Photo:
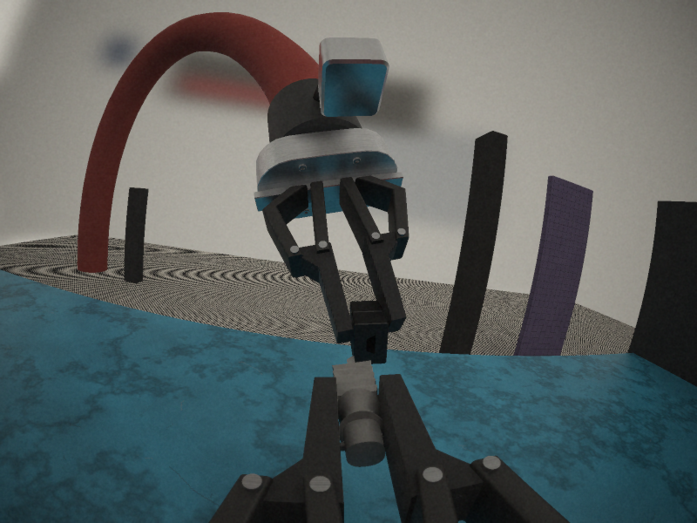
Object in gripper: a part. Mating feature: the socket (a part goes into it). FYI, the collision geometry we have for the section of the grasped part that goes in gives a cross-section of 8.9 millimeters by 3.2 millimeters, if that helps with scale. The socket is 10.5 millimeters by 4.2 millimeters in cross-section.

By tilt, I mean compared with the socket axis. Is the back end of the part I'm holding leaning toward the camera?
No.
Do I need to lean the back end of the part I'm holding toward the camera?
Yes.
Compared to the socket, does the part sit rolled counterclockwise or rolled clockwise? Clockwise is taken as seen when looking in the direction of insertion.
Counterclockwise
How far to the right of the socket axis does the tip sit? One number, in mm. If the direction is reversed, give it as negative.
-10.3
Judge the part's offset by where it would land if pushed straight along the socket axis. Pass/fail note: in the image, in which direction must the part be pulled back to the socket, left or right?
Right
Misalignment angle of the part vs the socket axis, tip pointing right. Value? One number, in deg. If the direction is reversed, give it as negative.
-0.5
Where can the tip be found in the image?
(350, 362)
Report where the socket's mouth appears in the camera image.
(370, 344)
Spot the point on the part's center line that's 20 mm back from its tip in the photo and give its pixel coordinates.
(355, 392)
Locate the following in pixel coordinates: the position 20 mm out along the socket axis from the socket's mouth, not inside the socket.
(377, 368)
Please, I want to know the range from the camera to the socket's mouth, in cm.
15.0 cm
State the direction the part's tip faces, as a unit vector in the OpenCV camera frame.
[-0.08, -0.31, 0.95]
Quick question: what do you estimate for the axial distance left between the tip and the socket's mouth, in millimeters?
14.0
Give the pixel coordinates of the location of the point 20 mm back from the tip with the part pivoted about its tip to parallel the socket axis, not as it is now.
(354, 390)
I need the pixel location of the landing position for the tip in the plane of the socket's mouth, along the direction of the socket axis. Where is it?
(348, 346)
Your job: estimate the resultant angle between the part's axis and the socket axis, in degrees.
3.8
